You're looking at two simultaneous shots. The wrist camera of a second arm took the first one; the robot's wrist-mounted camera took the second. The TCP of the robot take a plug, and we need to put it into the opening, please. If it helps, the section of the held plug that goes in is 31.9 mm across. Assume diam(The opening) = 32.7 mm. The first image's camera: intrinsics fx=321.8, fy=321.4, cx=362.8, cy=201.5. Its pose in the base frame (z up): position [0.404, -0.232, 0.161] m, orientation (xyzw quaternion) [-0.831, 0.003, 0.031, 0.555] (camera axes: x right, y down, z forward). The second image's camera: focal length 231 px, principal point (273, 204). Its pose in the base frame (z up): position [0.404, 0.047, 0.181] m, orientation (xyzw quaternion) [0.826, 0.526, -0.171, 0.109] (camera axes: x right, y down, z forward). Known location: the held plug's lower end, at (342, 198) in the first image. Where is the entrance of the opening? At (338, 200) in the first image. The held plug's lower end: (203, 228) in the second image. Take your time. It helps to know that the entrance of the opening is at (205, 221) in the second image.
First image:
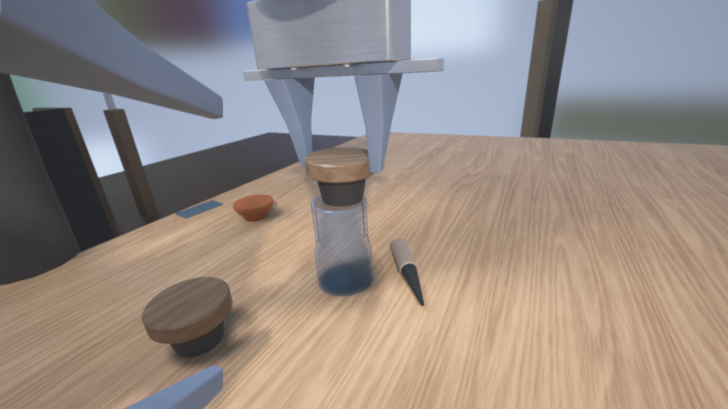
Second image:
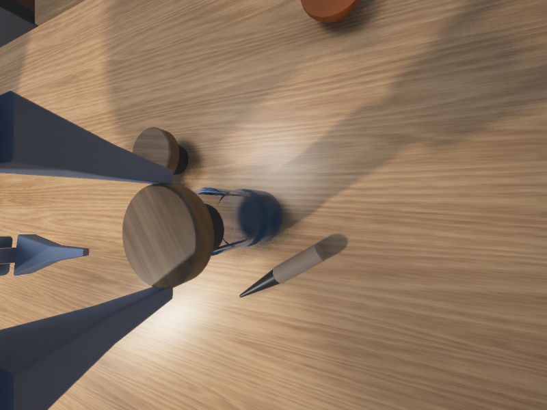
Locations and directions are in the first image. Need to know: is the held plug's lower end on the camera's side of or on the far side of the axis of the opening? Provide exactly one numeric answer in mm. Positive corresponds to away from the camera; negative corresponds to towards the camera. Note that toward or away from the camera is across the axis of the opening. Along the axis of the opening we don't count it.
-1.9

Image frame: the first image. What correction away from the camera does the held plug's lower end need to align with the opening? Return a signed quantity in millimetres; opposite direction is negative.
1.9

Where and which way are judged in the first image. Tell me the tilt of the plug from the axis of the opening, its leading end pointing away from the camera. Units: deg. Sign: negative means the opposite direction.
1

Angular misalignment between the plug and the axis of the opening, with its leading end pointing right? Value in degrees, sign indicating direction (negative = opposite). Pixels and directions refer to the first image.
-1

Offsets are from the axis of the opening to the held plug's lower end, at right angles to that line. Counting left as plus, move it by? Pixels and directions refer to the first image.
3.0 mm

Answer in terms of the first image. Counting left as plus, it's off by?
-3.0 mm

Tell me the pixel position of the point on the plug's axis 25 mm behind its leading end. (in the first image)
(340, 162)

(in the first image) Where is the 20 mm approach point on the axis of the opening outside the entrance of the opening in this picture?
(336, 172)

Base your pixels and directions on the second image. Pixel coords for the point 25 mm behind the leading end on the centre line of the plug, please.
(164, 235)

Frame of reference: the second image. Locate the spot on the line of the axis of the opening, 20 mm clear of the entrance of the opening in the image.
(177, 224)

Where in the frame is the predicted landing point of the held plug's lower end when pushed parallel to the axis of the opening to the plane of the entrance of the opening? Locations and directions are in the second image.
(205, 228)

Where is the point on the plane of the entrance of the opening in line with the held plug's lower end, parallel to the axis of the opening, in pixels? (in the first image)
(343, 201)
